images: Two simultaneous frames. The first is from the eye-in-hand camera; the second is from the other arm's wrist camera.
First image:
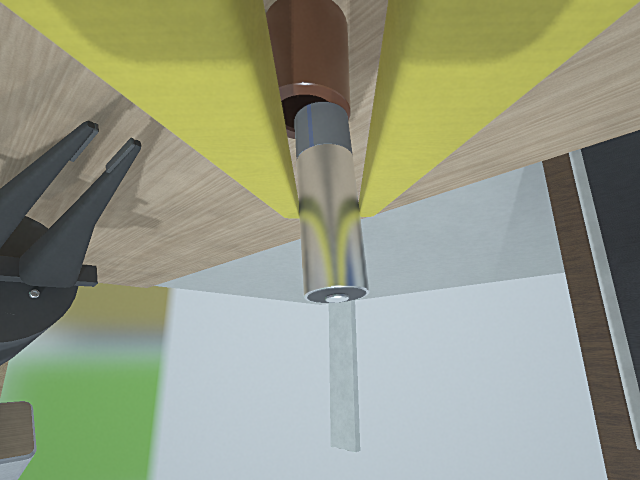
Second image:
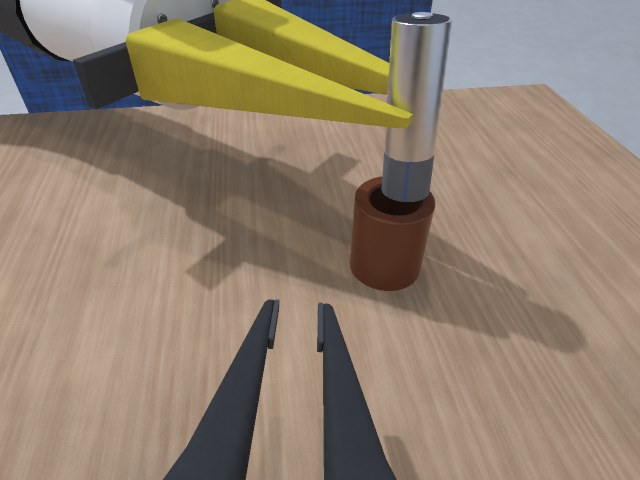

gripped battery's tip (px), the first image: [321, 120]
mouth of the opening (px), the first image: [305, 115]
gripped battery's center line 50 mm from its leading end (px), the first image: [331, 238]
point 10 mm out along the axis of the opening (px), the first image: [305, 138]
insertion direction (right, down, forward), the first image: [-0.01, -0.96, 0.29]
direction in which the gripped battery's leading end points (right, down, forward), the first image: [-0.07, -0.92, 0.38]
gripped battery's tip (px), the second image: [405, 190]
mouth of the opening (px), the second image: [395, 198]
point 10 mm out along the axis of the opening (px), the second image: [397, 179]
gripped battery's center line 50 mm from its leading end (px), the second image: [416, 75]
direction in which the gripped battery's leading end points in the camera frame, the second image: [0.03, 0.81, 0.59]
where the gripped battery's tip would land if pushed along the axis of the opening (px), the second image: [405, 192]
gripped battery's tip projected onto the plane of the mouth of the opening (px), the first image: [321, 117]

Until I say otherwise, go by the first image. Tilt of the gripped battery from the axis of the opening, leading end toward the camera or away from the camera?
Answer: away

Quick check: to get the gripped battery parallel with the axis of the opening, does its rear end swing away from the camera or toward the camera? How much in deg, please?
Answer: away, 5.5°

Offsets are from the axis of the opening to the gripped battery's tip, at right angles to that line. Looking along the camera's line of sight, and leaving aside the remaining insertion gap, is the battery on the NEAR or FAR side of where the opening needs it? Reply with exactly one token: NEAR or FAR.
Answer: FAR

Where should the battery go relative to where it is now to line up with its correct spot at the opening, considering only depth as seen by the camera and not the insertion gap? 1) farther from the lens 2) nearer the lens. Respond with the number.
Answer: 2

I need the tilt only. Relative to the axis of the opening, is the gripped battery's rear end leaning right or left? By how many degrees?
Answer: right, 3.5°

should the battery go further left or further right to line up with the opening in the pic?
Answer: further left

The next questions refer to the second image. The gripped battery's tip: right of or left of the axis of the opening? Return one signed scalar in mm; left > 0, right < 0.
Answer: -4

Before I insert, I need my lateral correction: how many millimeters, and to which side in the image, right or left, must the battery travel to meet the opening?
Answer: 4 mm, left

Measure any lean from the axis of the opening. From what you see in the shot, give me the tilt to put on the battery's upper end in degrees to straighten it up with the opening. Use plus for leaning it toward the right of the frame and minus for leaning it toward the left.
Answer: 3.6°
